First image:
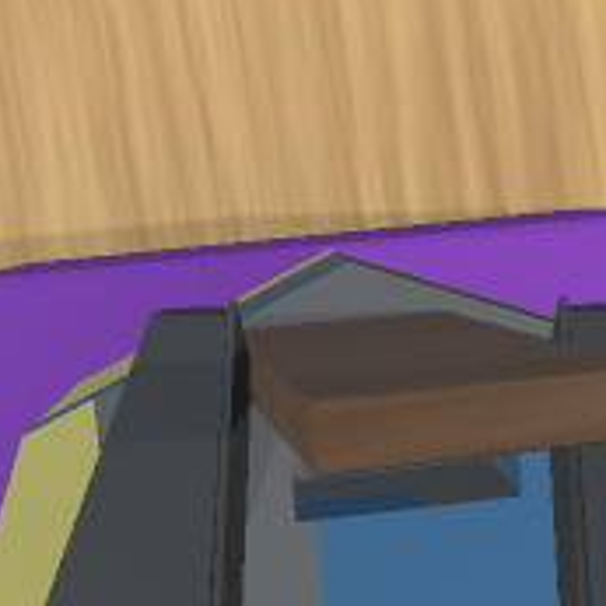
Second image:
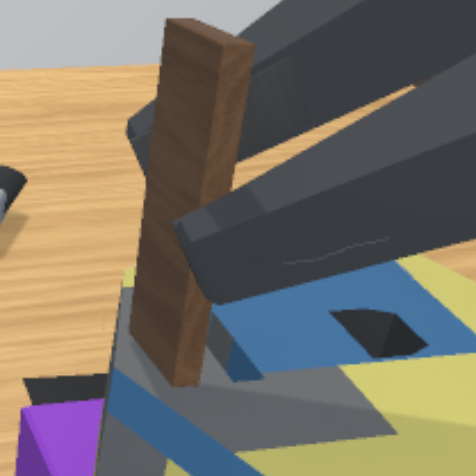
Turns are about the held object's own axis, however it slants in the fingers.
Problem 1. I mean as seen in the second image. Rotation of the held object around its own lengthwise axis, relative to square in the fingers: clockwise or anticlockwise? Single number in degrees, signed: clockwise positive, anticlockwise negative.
-4.0
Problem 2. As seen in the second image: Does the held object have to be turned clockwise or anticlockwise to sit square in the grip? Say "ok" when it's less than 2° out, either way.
Clockwise
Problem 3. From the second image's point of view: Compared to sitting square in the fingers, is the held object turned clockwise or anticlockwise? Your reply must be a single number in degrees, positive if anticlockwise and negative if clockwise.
4.0
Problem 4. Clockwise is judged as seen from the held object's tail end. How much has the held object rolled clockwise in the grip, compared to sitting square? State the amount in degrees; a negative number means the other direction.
-4.0
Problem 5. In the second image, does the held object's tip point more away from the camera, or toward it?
Away
